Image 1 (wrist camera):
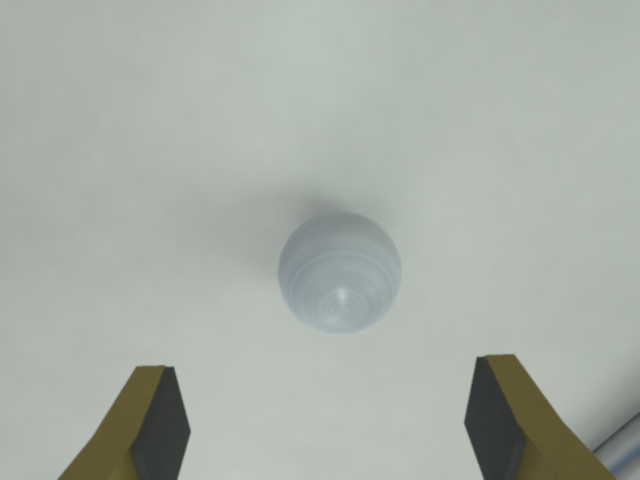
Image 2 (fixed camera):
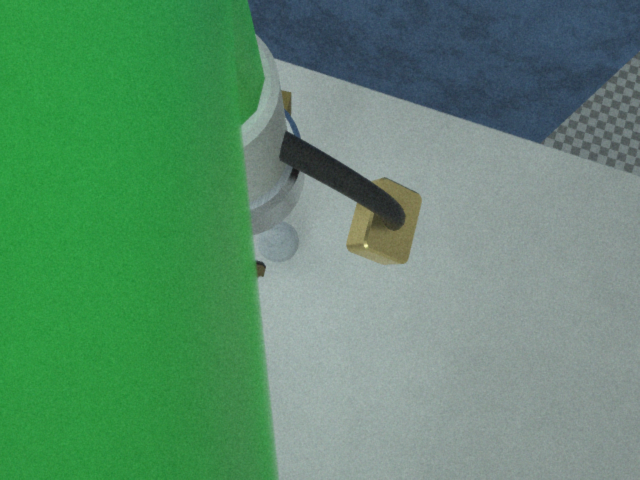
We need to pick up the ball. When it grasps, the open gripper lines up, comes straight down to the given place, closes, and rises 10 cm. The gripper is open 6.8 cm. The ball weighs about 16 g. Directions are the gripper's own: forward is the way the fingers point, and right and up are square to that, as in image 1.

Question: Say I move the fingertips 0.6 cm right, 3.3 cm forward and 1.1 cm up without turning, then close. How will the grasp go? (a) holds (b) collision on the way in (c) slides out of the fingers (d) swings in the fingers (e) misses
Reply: a

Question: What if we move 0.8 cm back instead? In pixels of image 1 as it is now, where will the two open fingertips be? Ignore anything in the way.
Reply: (174, 428) and (480, 419)

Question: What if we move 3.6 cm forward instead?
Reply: (214, 306) and (434, 298)

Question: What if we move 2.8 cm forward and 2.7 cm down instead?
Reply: (221, 389) and (430, 382)

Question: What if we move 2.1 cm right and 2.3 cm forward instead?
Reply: (277, 330) and (516, 322)

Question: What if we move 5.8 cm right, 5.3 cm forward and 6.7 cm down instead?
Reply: (384, 403) and (547, 398)

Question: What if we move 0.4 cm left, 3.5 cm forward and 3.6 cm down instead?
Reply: (218, 389) and (413, 383)
